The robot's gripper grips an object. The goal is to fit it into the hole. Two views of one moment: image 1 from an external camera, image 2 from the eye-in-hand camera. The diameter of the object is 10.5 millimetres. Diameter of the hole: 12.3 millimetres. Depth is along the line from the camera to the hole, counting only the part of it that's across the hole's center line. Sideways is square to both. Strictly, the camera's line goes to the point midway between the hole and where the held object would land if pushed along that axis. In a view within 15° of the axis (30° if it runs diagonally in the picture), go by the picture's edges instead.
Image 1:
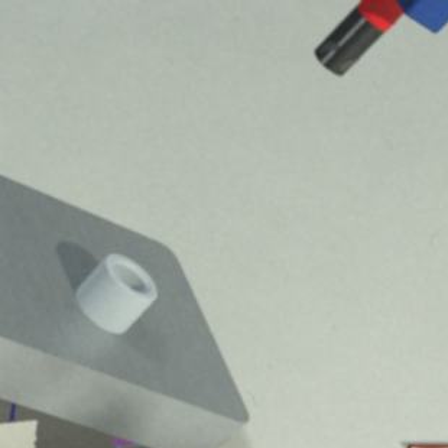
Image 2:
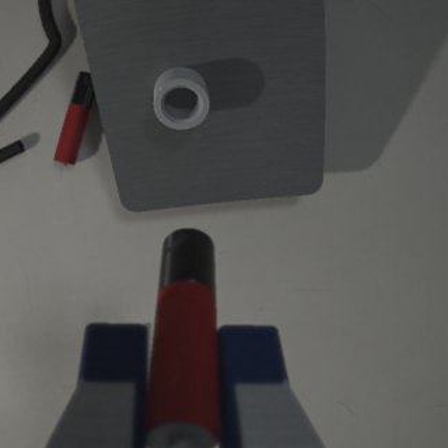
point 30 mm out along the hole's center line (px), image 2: [185, 138]

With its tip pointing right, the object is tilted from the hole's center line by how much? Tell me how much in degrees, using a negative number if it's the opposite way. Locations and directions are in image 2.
3.4

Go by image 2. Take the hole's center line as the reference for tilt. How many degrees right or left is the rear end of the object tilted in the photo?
3.4° left.

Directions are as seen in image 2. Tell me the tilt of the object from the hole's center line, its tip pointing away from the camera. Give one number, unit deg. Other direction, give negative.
0.6
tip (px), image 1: [328, 63]
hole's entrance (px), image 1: [132, 276]
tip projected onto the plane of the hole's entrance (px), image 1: [132, 279]
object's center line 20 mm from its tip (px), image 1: [383, 6]
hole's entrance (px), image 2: [182, 104]
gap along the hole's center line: 84 mm
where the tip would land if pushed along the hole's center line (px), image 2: [177, 104]
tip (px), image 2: [188, 248]
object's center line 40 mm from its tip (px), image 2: [181, 418]

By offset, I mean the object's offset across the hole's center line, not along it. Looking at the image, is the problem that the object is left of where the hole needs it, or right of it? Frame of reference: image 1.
It's right of it.

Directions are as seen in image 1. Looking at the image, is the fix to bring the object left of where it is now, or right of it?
The fix is to bring it left.
